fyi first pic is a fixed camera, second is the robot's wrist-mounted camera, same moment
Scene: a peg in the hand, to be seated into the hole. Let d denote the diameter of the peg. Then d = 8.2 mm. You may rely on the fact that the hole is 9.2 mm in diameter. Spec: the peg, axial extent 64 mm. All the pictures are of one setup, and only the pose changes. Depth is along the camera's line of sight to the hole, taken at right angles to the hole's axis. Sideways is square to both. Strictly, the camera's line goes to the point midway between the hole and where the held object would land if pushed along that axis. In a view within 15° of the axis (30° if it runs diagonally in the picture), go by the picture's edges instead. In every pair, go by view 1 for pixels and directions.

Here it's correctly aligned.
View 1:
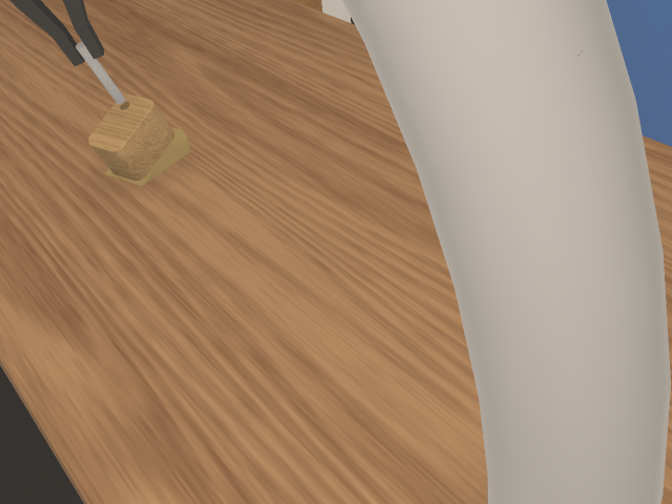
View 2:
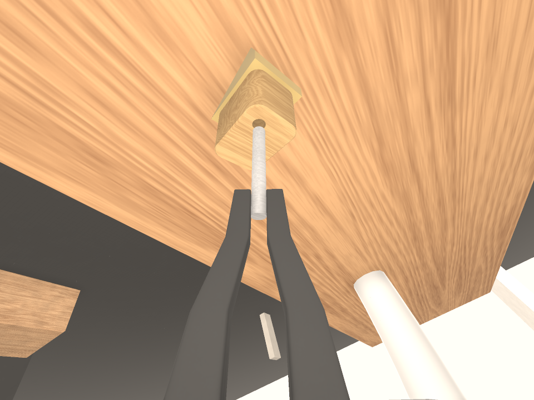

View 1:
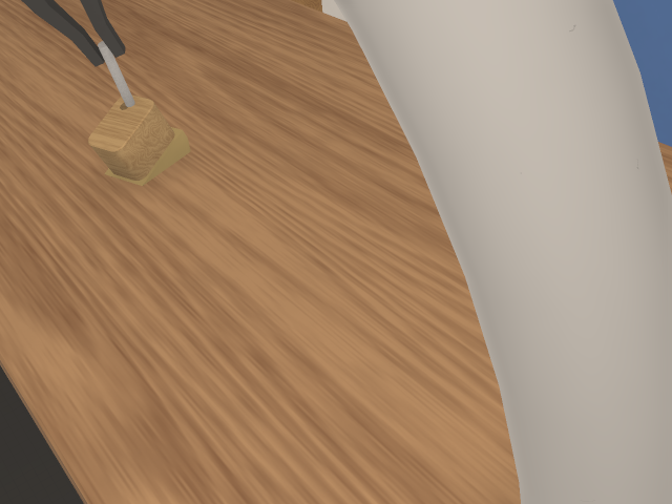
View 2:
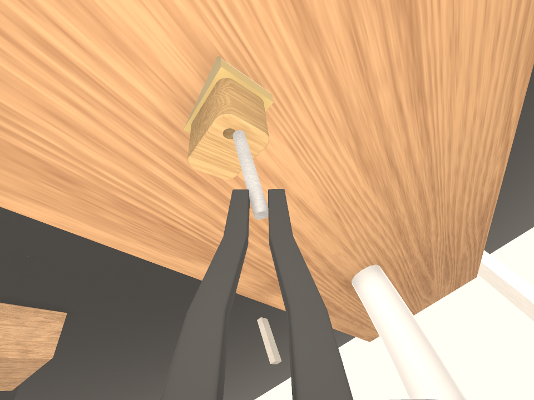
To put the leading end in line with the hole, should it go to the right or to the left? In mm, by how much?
5.0 mm left

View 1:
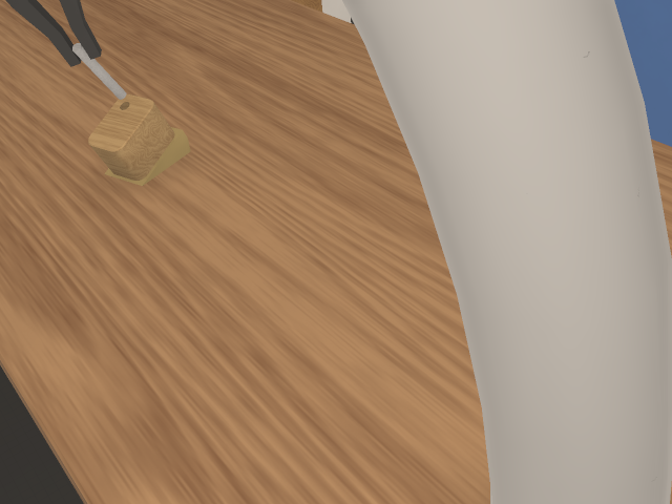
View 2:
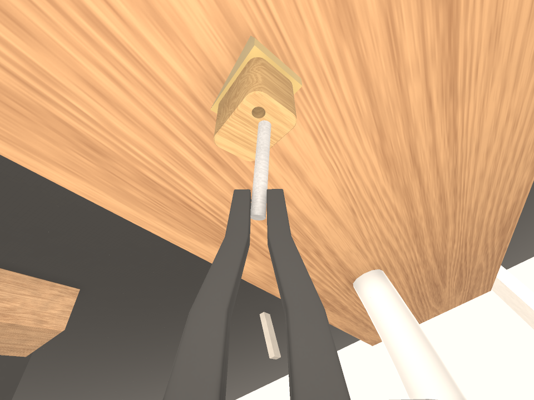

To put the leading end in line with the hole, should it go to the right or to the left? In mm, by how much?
3.4 mm left
